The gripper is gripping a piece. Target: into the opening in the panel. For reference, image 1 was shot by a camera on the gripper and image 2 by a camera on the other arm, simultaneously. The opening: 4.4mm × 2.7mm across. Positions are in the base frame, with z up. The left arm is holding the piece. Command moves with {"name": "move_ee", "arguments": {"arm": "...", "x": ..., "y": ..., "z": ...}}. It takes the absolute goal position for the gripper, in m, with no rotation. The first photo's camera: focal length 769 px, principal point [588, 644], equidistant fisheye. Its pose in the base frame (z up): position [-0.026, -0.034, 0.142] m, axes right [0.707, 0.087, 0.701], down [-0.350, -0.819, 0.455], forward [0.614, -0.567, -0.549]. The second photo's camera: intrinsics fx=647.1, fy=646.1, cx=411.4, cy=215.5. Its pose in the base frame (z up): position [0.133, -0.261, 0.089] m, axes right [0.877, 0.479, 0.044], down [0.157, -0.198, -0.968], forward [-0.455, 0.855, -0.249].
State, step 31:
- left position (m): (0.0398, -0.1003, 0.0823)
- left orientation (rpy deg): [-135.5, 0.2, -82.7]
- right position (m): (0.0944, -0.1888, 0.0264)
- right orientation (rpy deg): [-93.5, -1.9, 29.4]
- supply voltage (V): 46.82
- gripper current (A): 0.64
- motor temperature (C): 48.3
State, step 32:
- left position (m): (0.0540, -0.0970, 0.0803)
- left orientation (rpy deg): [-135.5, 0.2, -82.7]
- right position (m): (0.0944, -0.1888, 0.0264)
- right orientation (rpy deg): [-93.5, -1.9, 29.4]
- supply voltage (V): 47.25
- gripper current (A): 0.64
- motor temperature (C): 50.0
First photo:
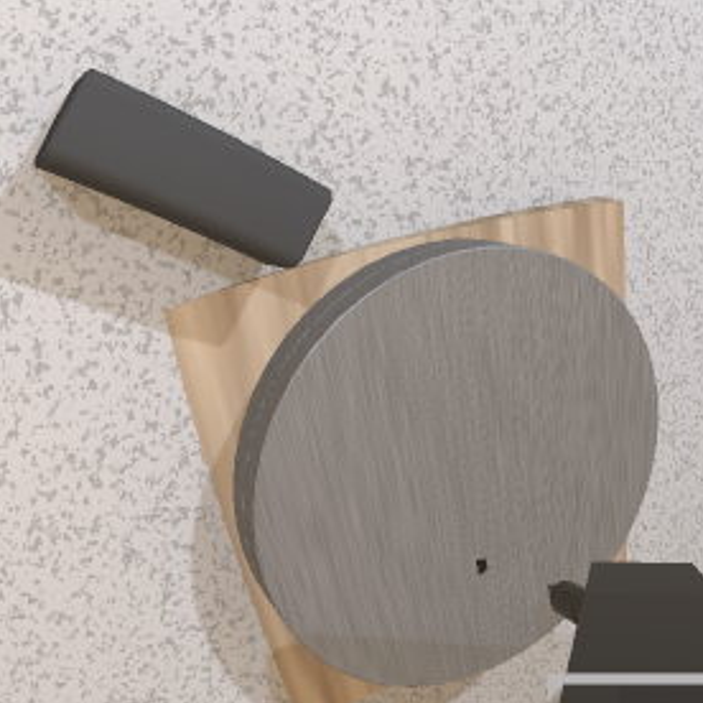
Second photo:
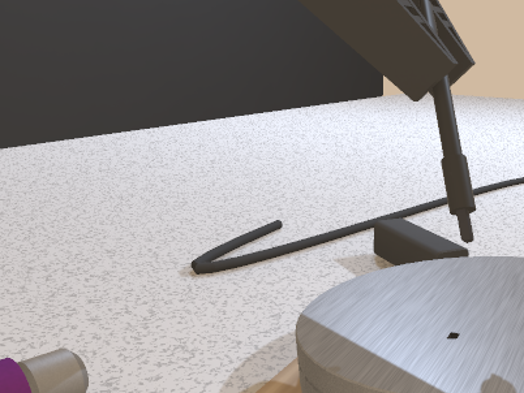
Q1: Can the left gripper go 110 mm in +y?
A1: {"name": "move_ee", "arguments": {"arm": "left", "x": 0.0540, "y": 0.0130, "z": 0.0803}}
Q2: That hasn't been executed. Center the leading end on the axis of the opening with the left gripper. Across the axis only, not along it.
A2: {"name": "move_ee", "arguments": {"arm": "left", "x": 0.0514, "y": -0.1019, "z": 0.0800}}
